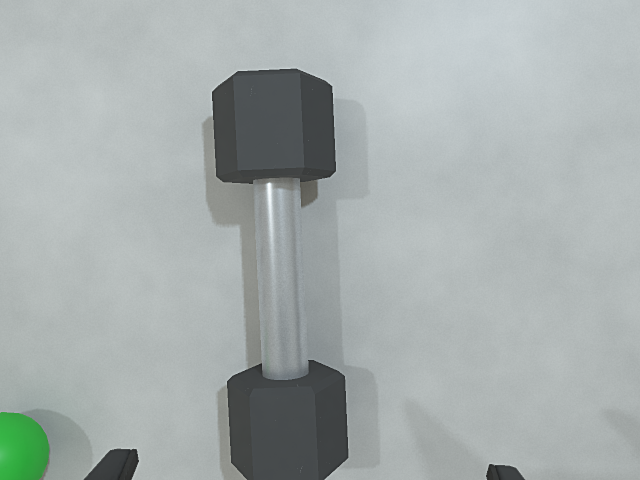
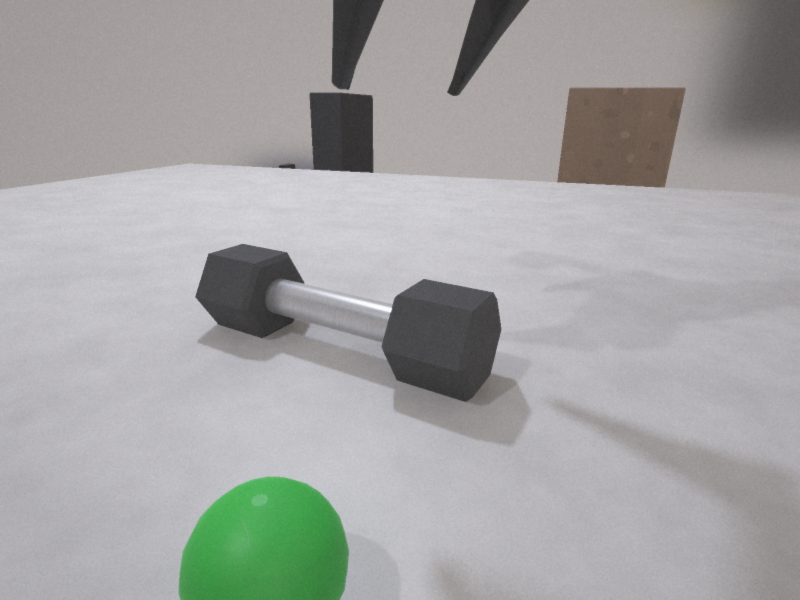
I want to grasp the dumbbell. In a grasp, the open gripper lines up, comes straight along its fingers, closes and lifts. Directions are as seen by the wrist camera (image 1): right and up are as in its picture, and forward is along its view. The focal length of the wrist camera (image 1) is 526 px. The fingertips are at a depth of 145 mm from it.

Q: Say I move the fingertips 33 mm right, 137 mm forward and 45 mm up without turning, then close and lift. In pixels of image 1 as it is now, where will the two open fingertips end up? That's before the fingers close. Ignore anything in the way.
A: (288, 267) and (467, 274)

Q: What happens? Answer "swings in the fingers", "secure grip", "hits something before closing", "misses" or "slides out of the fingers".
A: hits something before closing

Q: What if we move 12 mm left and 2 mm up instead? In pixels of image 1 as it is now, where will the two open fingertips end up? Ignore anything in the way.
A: (93, 447) and (442, 462)

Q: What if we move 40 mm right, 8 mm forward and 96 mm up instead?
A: (285, 112) and (616, 126)
